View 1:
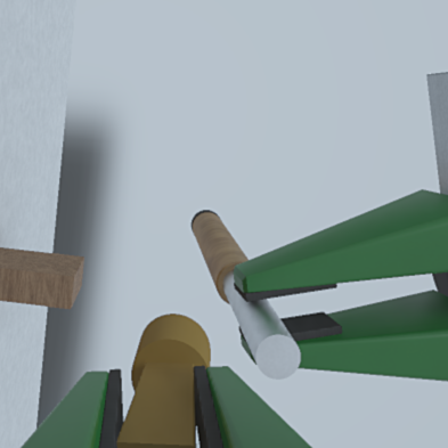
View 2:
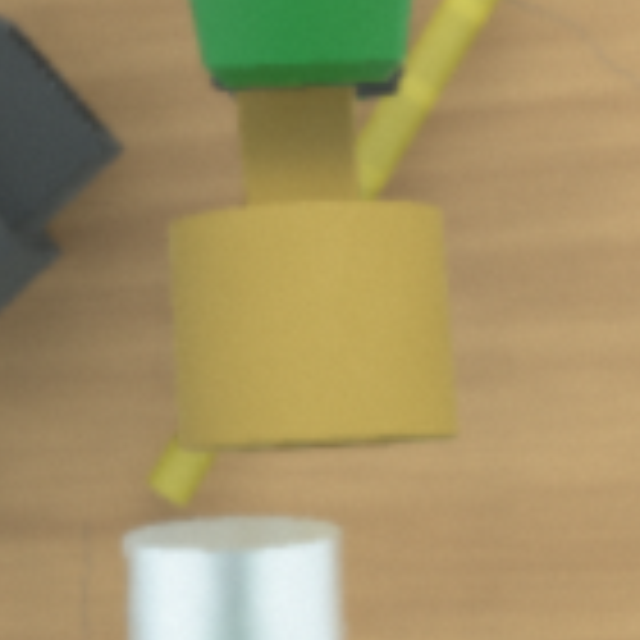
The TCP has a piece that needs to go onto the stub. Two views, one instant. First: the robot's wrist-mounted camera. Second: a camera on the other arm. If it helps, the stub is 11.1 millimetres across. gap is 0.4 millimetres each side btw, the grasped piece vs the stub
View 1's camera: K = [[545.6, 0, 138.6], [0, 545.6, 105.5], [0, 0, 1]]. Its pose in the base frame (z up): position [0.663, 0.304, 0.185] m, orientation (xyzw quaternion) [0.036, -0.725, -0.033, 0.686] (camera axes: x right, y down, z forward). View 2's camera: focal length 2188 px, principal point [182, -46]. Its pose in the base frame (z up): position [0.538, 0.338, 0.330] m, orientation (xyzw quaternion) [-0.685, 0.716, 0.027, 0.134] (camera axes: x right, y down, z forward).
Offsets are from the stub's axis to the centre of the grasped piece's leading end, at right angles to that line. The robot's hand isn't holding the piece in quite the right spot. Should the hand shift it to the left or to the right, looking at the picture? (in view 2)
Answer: It should shift it to the left.

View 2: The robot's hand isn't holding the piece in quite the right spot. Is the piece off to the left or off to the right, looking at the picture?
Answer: It's off to the right.

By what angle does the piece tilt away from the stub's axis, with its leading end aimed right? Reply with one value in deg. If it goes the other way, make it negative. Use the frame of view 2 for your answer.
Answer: 1.0

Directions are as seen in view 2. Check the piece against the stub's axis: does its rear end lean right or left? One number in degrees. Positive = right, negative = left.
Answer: -1.0

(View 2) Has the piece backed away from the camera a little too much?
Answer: Yes

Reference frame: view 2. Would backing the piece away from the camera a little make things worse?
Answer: Yes

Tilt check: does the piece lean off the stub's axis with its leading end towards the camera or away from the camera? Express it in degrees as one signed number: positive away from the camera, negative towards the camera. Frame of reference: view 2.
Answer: -7.8

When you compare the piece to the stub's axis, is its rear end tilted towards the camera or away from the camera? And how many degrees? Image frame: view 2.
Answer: Away, 7.8 deg

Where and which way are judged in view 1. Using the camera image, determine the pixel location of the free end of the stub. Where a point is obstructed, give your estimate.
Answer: [278, 357]

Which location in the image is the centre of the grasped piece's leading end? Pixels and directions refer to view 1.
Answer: [174, 348]

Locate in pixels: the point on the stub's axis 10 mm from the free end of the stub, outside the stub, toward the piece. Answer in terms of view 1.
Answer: [289, 377]

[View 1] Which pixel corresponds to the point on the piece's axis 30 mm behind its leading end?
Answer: [163, 421]

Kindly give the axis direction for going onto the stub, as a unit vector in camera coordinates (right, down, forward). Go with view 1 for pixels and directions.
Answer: [0.01, 0.00, 1.00]

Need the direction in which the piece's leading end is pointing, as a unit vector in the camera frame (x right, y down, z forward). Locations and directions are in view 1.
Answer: [0.14, -0.03, 0.99]

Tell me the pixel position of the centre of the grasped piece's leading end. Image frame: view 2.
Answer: [318, 446]

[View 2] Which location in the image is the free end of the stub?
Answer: [232, 533]

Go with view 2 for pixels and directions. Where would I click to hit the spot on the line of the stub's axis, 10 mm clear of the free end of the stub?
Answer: [225, 334]

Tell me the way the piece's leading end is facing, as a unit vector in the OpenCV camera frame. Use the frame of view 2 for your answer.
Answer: [0.05, 0.97, -0.24]

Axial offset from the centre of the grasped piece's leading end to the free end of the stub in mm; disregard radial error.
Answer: 1.3 mm

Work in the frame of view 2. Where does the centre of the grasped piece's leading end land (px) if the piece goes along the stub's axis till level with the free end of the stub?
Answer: [319, 466]

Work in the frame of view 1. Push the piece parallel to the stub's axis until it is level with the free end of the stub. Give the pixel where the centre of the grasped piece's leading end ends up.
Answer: [174, 346]

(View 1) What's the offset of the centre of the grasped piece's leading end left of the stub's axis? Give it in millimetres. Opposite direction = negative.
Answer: 23.4

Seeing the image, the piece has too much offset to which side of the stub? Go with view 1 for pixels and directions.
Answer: The left
